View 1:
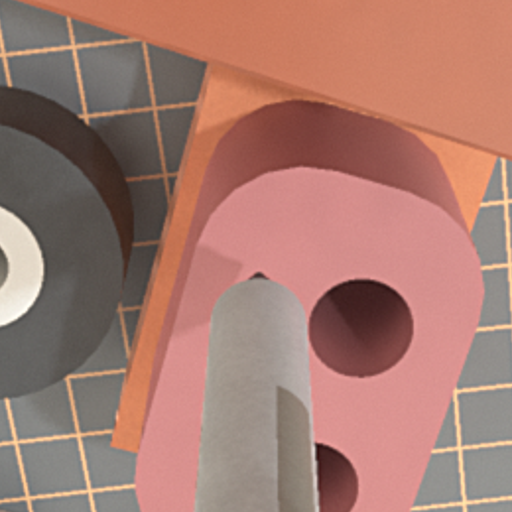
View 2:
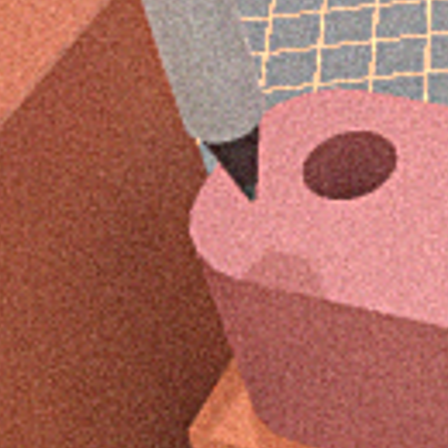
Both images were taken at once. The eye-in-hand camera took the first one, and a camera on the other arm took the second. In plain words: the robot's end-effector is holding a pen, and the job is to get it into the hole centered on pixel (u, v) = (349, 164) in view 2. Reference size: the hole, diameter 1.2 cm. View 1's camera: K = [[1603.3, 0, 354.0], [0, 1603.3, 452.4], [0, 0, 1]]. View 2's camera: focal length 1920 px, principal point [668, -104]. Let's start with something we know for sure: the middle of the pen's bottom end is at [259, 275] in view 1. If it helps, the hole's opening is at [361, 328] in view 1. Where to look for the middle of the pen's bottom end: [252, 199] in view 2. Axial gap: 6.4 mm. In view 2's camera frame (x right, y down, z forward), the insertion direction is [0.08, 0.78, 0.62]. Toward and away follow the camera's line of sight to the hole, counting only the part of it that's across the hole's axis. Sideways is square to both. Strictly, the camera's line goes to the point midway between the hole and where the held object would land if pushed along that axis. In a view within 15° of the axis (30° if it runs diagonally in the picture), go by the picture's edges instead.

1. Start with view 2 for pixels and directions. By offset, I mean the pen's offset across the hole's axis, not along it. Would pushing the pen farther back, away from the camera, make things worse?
No

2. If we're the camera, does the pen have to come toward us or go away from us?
away from us

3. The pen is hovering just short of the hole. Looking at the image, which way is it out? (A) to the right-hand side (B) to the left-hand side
B

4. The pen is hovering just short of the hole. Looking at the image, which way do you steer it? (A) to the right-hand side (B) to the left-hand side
A

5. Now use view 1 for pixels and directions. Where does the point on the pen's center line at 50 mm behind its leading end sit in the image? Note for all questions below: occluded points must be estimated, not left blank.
[256, 485]

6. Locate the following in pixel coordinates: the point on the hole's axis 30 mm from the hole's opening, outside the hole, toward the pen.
[377, 440]

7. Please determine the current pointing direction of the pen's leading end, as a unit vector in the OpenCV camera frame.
[-0.05, -0.43, 0.90]

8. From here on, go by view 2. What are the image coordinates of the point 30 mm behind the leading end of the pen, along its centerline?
[192, 11]

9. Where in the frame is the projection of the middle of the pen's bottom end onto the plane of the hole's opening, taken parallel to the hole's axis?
[264, 235]

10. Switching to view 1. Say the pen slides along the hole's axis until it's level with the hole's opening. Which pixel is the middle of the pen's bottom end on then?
[259, 256]

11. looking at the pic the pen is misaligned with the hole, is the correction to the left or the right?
to the right
